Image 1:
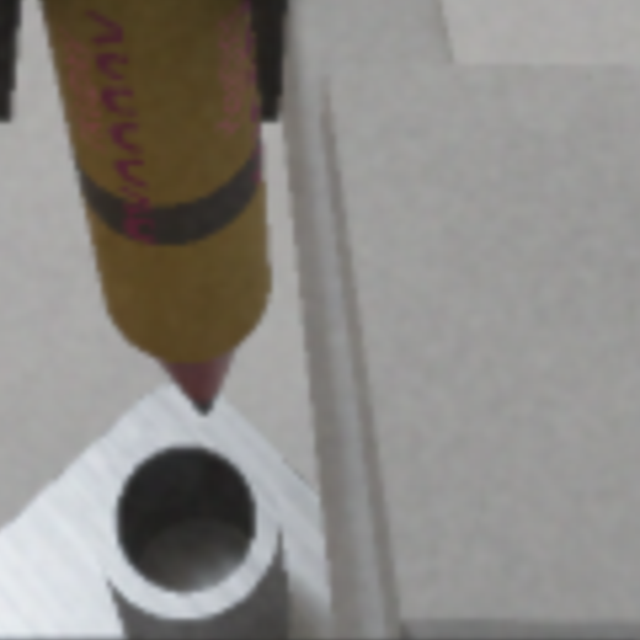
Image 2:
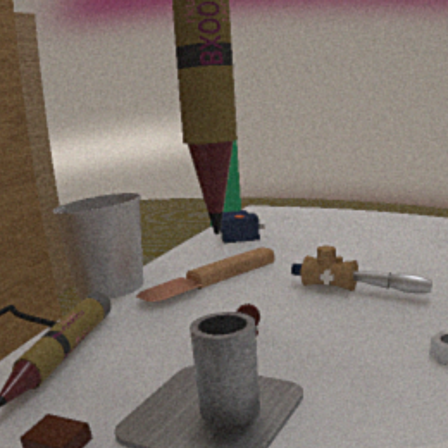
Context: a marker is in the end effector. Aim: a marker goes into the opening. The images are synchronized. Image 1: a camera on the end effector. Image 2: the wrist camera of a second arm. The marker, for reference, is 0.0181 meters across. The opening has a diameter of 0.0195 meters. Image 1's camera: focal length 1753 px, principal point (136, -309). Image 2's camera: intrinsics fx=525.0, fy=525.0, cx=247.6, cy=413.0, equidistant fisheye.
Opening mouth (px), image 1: (185, 516)
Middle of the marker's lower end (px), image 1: (204, 408)
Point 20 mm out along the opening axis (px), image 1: (172, 459)
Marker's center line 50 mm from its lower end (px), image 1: (175, 203)
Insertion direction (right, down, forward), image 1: [0.10, 0.70, 0.71]
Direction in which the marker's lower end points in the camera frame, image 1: [0.08, 0.70, 0.71]
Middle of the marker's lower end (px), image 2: (217, 234)
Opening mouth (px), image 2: (222, 324)
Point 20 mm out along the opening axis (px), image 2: (218, 275)
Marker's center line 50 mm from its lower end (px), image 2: (206, 92)
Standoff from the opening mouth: 37.3 mm
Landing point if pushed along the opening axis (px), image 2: (225, 329)
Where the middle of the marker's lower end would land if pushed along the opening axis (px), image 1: (225, 521)
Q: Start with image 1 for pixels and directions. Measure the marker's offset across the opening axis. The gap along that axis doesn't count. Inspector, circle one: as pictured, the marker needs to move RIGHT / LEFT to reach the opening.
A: Left
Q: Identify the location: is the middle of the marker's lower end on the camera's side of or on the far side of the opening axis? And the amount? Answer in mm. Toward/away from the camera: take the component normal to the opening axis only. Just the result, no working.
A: Camera's side, 1.7 mm
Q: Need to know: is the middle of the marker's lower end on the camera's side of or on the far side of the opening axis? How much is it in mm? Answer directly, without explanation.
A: Camera's side, 1.7 mm
